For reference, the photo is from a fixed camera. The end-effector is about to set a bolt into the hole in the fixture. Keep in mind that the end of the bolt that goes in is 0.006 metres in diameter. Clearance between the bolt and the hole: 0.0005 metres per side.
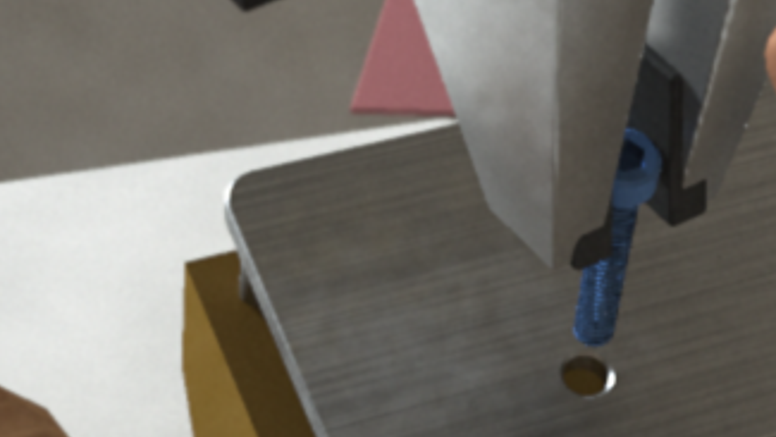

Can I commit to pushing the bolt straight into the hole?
Not yet. Swing the bolt's tail end 4 degrees right, pivoting on its tip. Shift the bolt 0.9 mm right and 0.9 mm toward the camera. Then guide it straight in.

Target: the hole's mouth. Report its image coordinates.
(586, 374)

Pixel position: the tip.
(593, 330)

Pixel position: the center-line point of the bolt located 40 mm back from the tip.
(624, 160)

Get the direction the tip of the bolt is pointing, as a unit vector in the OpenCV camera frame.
[-0.17, 0.44, 0.88]

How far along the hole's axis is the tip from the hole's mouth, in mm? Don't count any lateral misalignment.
10.2 mm

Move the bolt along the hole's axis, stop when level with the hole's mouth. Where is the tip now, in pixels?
(582, 367)

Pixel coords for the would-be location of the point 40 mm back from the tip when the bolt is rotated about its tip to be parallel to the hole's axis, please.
(643, 166)

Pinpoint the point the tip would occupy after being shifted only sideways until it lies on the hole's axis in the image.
(598, 337)
